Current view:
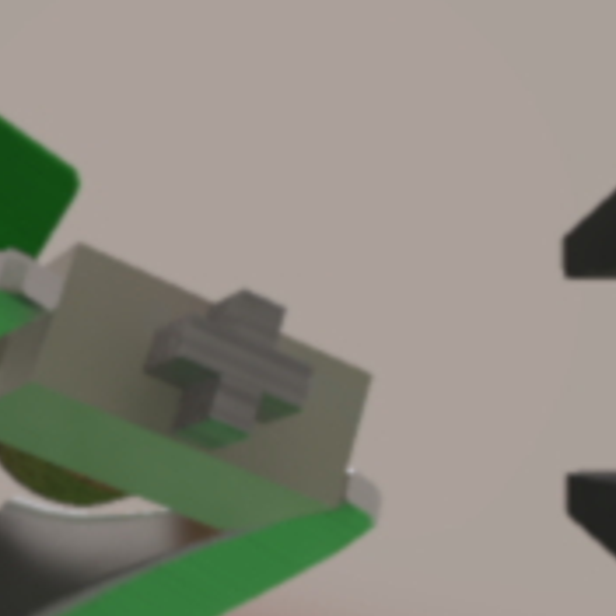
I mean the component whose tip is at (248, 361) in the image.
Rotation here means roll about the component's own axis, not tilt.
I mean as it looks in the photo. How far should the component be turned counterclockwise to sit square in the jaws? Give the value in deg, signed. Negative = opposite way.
-5
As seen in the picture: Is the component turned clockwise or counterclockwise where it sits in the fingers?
Counterclockwise
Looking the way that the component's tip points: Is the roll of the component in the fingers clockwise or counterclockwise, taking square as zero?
Clockwise
